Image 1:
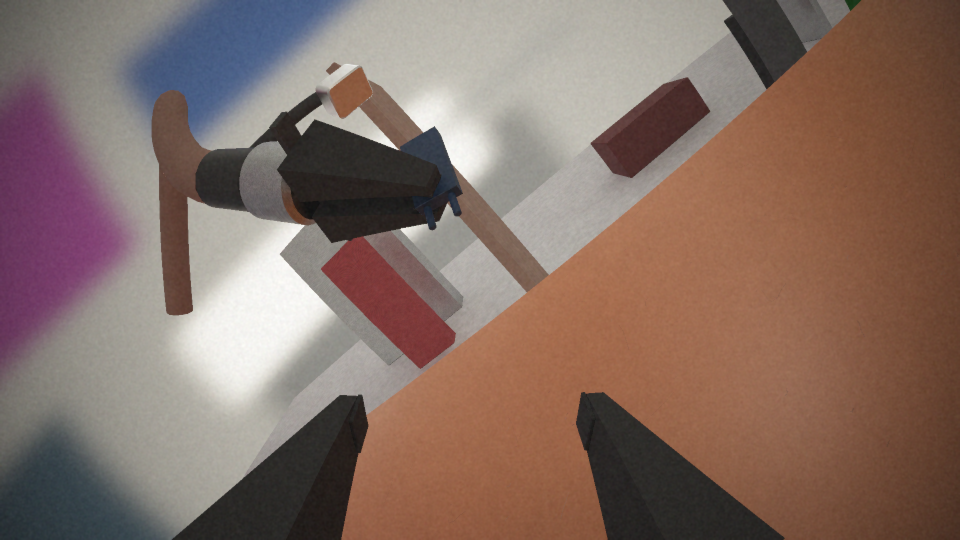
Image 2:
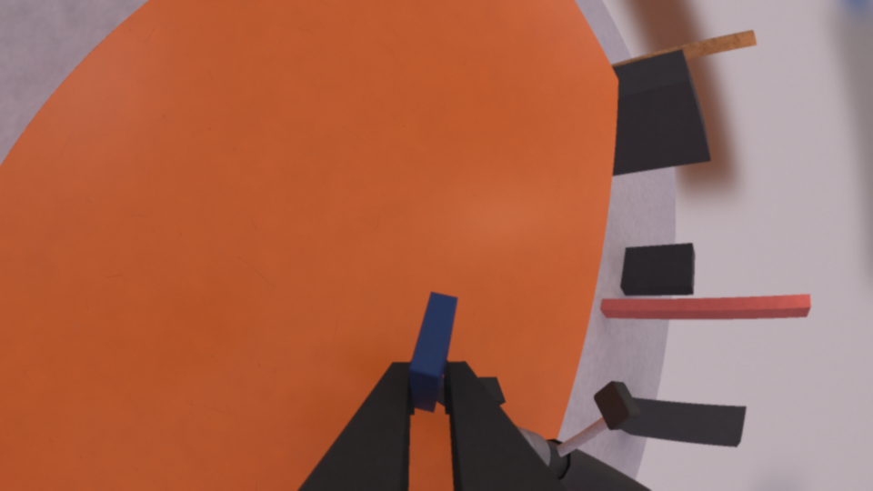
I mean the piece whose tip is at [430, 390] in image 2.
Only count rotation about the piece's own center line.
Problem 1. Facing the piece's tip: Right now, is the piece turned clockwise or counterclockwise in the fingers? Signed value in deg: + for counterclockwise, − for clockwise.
+14.6

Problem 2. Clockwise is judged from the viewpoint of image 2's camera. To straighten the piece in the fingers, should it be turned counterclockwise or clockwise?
counterclockwise

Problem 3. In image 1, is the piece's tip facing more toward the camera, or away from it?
toward

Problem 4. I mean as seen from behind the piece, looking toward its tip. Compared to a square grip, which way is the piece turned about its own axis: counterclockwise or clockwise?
clockwise

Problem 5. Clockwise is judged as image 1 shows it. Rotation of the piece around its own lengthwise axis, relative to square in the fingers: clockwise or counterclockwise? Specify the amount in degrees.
14.6 deg counterclockwise
